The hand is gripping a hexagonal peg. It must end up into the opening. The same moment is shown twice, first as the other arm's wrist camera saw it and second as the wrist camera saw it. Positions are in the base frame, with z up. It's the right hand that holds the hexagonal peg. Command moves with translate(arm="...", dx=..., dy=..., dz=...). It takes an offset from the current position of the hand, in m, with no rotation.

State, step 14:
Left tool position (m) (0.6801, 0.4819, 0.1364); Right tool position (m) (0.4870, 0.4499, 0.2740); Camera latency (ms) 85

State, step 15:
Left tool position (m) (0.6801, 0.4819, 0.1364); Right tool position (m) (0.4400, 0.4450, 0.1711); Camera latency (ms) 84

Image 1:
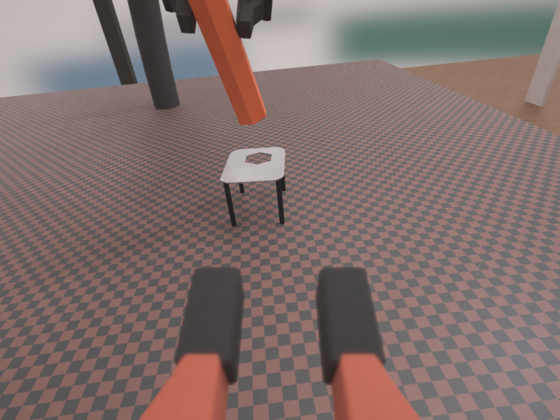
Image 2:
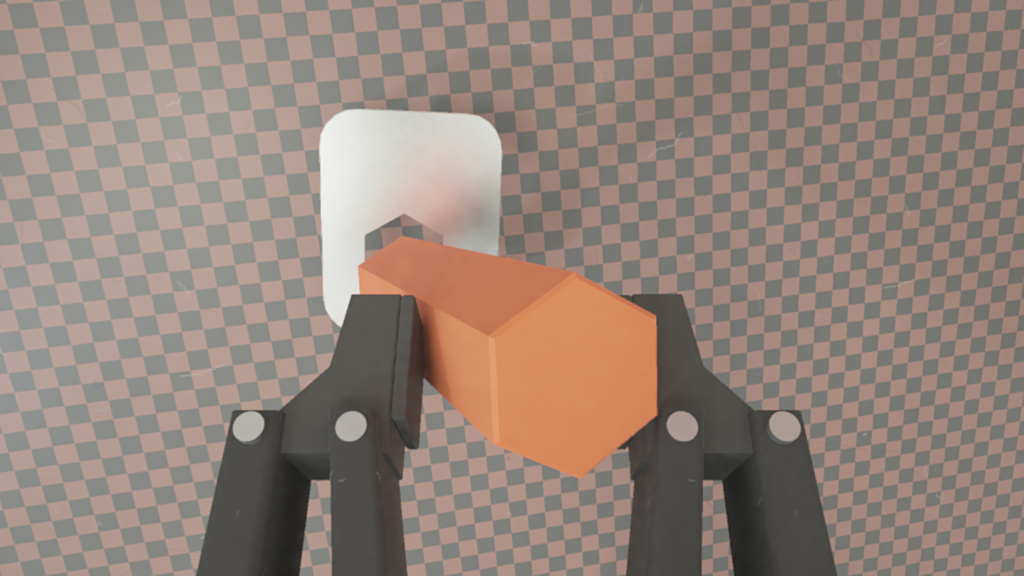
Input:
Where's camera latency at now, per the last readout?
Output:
84 ms
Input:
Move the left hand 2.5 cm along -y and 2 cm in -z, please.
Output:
translate(arm="left", dx=0.0000, dy=-0.0250, dz=-0.0200)
